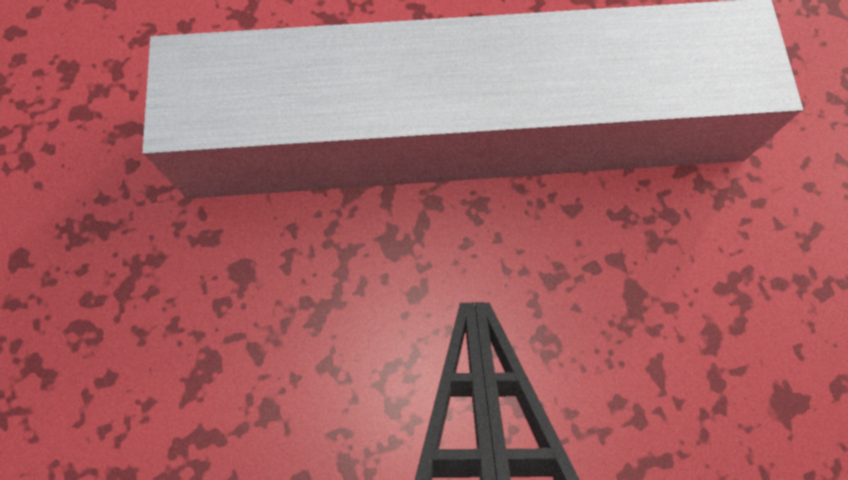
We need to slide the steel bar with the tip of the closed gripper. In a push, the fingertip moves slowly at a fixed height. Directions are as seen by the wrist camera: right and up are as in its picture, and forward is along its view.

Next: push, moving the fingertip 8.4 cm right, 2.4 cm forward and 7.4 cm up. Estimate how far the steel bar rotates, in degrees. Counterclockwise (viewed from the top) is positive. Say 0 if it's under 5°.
14

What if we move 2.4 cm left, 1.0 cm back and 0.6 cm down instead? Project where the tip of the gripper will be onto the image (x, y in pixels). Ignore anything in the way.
[368, 342]

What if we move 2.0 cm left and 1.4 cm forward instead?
[391, 303]

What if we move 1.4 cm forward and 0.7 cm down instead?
[469, 329]
